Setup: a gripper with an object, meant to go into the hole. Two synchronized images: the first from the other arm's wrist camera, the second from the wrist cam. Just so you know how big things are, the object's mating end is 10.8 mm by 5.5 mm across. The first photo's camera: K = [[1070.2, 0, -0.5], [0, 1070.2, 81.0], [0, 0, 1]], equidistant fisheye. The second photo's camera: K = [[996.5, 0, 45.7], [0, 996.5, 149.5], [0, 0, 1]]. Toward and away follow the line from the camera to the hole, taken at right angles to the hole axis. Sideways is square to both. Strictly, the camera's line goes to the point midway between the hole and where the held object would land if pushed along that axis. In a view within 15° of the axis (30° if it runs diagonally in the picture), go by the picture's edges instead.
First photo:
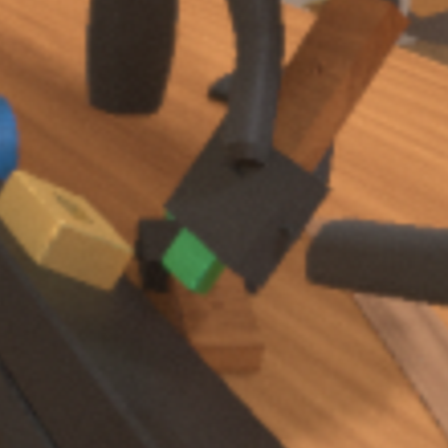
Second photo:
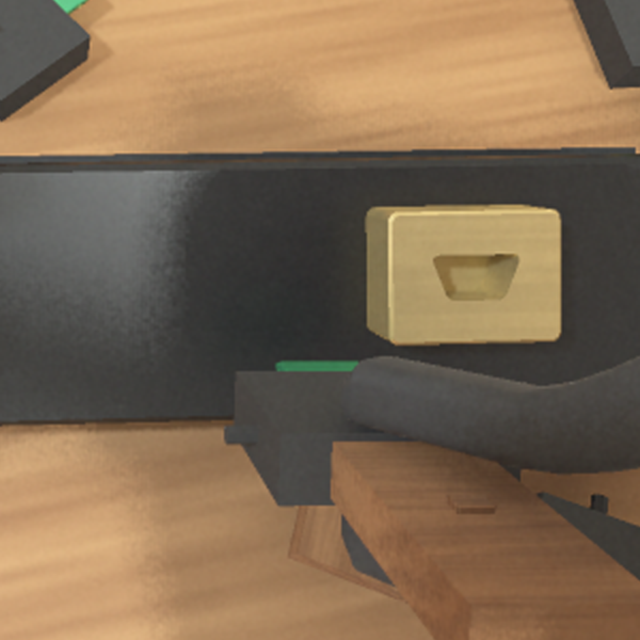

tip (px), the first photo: (185, 281)
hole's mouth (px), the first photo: (73, 209)
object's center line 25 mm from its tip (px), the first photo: (273, 155)
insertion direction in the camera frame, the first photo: [-0.49, 0.86, 0.13]
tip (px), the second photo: (317, 382)
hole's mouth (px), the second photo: (476, 277)
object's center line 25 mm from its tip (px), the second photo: (396, 464)
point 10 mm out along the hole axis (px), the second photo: (517, 290)
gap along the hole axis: 1.3 mm
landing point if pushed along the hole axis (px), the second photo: (314, 379)
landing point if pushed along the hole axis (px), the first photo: (181, 287)
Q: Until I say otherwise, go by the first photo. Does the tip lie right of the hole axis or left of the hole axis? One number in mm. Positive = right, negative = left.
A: 22.5
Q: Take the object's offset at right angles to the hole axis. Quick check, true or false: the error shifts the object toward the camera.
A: True
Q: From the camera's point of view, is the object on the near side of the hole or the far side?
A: The near side.
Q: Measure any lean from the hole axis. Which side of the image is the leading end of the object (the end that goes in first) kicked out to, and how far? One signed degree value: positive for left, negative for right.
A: 3°
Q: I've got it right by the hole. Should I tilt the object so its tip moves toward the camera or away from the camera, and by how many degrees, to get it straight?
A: Tip away from the camera, 2°
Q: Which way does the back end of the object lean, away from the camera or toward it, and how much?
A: Away from the camera, 2 degrees.
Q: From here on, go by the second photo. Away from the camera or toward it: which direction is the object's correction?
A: Away from the camera.
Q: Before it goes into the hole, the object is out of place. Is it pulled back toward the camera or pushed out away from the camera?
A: Pulled back
